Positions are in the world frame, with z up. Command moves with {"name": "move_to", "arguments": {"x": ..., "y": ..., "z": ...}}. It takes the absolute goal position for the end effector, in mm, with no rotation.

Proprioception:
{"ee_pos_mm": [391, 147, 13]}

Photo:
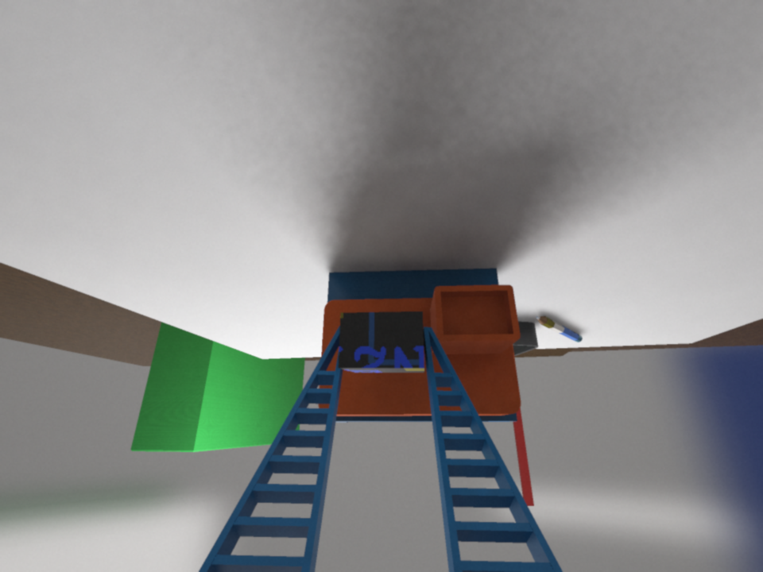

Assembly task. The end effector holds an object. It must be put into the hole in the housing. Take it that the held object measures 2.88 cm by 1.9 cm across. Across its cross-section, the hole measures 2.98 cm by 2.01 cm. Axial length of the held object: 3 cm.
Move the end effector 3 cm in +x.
{"name": "move_to", "arguments": {"x": 421, "y": 147, "z": 13}}
